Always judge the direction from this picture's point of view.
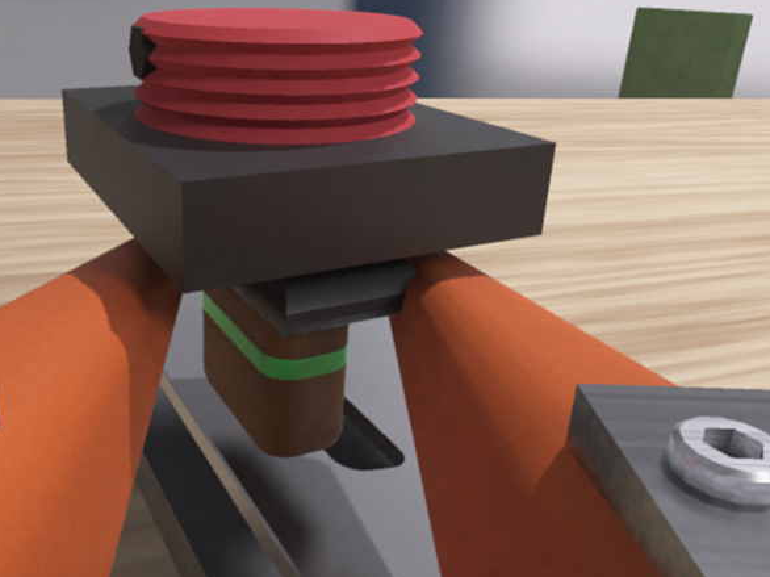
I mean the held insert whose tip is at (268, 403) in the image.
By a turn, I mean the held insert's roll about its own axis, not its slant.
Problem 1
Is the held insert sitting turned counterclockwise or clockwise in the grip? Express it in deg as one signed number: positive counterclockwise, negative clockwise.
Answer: 27
